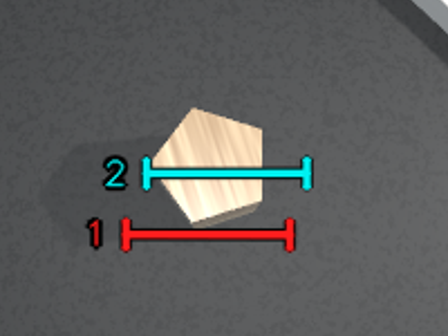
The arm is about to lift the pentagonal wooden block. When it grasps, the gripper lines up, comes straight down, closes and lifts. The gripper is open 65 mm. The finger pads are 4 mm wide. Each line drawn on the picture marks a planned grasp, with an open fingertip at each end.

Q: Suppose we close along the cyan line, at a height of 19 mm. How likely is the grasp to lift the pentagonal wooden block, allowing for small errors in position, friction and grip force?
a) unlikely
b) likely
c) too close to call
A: b
